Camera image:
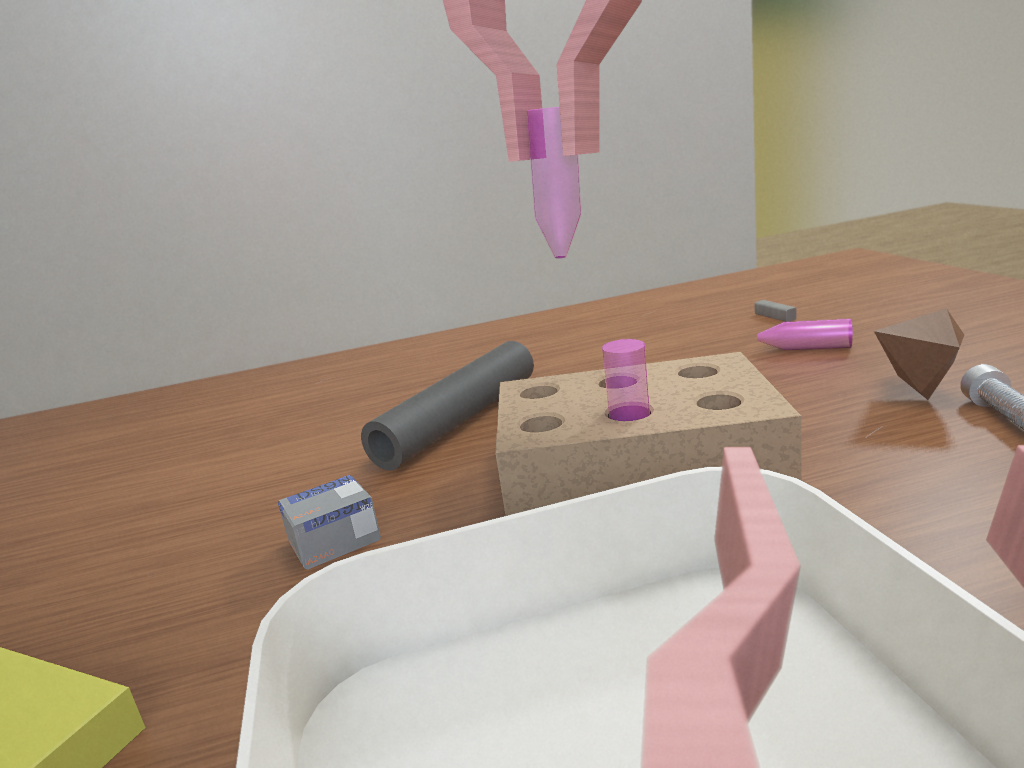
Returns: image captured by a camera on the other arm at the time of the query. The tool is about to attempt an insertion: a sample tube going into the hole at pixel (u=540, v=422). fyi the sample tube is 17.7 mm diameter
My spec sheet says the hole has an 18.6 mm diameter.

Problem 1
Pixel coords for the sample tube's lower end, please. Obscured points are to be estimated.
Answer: (560, 257)

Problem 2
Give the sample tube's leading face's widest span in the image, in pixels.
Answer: 11 px

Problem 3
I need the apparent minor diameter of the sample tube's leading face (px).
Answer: 2 px

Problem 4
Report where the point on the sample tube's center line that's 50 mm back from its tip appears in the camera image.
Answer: (551, 120)

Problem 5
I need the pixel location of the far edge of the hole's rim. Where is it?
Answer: (540, 413)

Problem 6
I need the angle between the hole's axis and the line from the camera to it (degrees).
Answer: 66.4°

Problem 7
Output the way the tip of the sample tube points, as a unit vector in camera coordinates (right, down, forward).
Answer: [0.09, 0.92, 0.37]

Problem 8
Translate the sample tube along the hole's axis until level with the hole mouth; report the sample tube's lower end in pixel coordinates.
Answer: (579, 426)

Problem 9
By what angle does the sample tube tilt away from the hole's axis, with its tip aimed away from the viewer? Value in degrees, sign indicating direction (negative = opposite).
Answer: 1.4

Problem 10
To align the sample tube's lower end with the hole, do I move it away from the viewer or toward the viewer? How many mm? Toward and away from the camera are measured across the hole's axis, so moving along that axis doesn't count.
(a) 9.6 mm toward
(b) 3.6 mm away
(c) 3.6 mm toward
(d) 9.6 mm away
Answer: d

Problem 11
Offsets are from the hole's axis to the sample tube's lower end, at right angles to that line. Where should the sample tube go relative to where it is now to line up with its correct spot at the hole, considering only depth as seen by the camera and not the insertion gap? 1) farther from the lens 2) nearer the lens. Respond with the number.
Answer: 1

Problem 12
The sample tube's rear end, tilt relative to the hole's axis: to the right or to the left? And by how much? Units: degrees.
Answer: Right, 2.9°

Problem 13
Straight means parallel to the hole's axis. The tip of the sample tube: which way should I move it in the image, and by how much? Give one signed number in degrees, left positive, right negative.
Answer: -2.9°

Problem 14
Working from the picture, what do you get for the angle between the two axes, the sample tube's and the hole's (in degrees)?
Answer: 3.2°
